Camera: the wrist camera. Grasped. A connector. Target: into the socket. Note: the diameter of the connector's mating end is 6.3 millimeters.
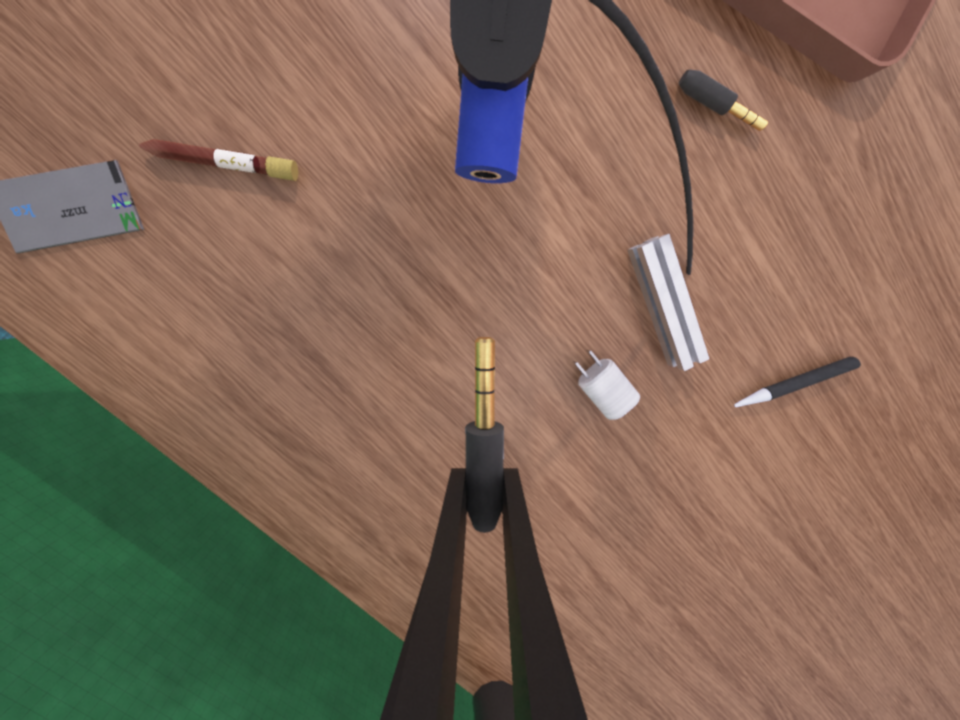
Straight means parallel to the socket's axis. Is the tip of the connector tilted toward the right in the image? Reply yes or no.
no
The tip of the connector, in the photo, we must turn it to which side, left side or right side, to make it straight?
right
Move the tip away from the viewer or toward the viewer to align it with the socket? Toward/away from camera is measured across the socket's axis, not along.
Away
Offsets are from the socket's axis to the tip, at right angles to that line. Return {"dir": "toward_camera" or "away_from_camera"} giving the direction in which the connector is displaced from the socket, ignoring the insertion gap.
{"dir": "toward_camera"}
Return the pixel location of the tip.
(484, 338)
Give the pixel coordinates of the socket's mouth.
(485, 175)
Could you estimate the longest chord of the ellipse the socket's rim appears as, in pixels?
23 px
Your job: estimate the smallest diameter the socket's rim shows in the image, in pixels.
6 px
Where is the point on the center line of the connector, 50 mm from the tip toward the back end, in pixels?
(484, 481)
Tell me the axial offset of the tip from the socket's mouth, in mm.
46.9 mm
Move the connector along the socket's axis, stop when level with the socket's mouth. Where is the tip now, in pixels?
(502, 175)
